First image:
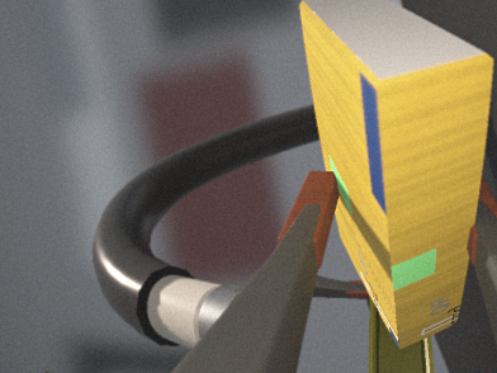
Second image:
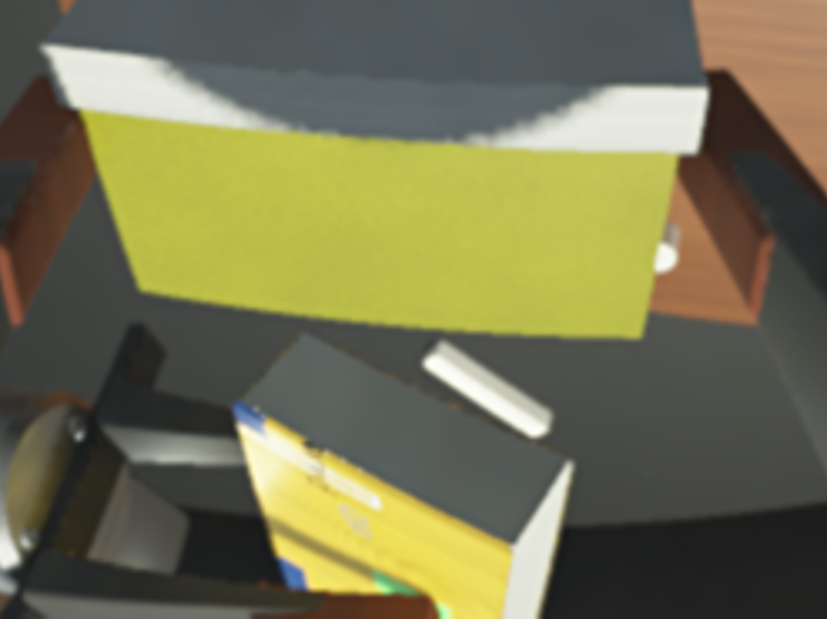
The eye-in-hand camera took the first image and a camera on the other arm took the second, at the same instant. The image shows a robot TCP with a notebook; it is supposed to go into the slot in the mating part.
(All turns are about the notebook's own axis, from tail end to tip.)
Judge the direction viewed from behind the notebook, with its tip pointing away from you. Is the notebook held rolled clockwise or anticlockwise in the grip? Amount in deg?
Anticlockwise, 24°

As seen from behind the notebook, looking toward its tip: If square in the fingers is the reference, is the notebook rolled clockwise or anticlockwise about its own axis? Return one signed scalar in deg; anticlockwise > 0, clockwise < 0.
24
